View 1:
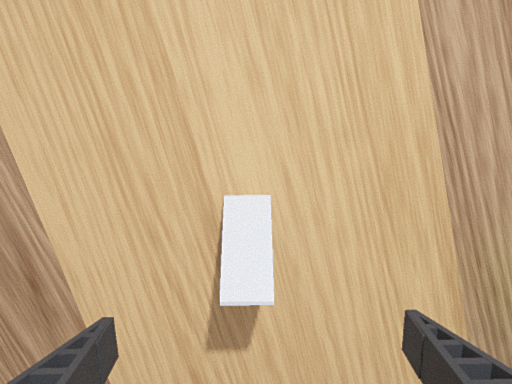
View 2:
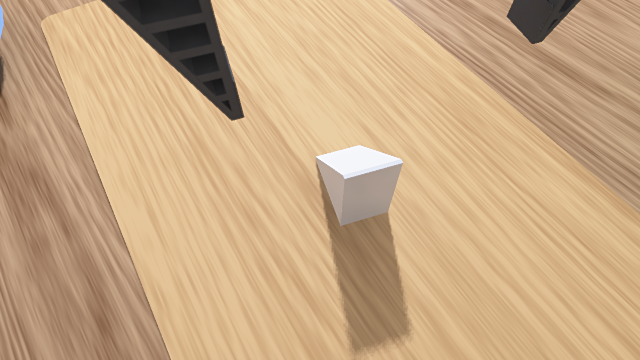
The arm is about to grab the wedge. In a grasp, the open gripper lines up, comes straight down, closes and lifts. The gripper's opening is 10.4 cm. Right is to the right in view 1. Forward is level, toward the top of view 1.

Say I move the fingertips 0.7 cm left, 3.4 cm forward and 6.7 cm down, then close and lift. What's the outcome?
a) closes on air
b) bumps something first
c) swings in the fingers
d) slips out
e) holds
a

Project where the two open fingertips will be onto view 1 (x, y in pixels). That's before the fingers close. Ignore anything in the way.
(143, 197) and (346, 192)

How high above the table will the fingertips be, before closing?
2.3 cm
